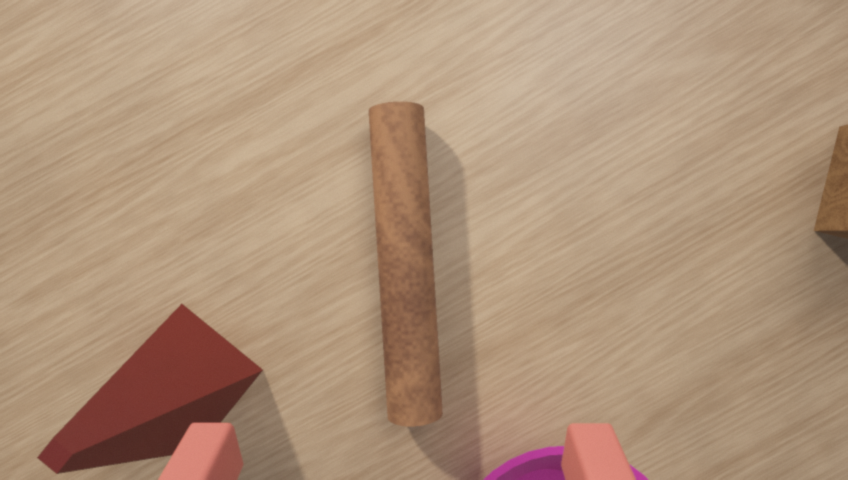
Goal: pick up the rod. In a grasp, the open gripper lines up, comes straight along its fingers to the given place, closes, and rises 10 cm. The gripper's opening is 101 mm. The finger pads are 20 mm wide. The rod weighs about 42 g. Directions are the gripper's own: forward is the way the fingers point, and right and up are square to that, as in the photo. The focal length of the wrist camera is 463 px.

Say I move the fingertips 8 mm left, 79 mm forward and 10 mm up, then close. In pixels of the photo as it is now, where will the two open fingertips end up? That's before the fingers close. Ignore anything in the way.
[282, 285] and [503, 284]

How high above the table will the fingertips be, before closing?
12 mm

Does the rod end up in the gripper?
Yes.
